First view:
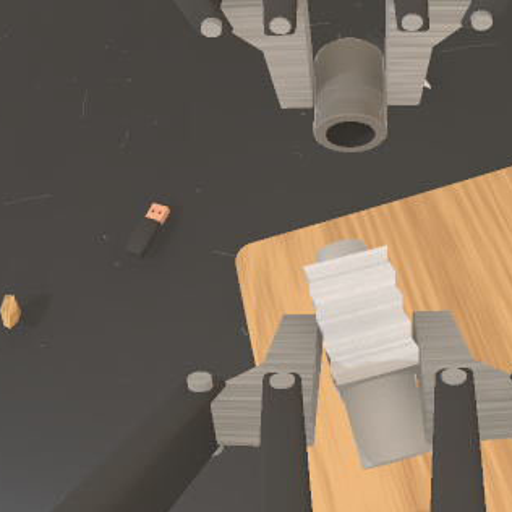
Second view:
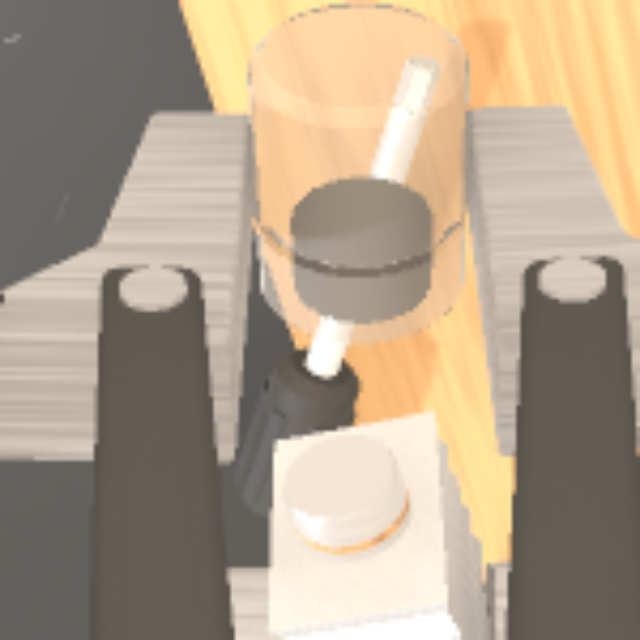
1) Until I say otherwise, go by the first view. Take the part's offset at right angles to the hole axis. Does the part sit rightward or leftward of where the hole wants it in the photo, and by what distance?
Leftward, 3 mm
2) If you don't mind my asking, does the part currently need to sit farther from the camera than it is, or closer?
closer
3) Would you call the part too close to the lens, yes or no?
No
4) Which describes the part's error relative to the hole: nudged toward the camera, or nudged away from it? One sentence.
It's nudged away from the camera.
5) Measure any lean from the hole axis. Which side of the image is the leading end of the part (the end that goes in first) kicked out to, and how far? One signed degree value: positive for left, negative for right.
13.9°
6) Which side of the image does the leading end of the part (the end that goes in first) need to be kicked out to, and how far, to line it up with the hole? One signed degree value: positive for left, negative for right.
-13.9°
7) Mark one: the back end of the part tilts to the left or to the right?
right
